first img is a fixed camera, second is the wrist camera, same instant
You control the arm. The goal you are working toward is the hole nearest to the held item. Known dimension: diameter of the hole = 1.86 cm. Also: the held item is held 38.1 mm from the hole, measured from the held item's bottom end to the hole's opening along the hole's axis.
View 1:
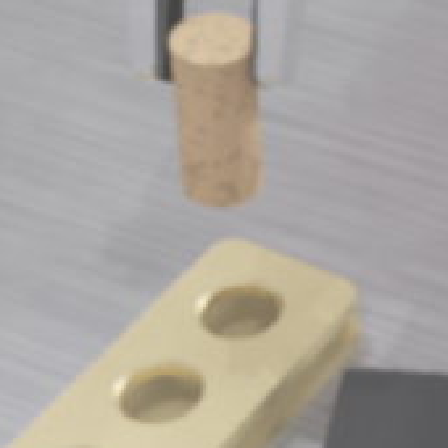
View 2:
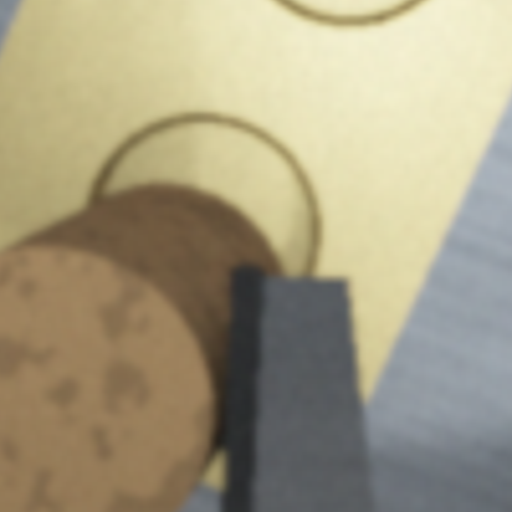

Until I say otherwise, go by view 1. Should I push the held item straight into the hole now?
No. Tilt the held item's rear end 4 deg left, pivoting on its leading end. Move the held item 0.9 mm towards the camera. Then slide it straight in.
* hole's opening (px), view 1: (239, 308)
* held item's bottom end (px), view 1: (221, 181)
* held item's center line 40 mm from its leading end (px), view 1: (212, 39)
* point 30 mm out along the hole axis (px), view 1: (224, 212)
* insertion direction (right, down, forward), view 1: [0.03, 0.78, 0.62]
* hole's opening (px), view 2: (202, 232)
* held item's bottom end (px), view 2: (164, 308)
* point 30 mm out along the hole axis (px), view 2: (175, 278)
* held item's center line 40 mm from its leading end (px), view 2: (50, 409)
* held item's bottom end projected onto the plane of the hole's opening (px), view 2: (200, 243)
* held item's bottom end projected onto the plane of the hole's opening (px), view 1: (241, 305)
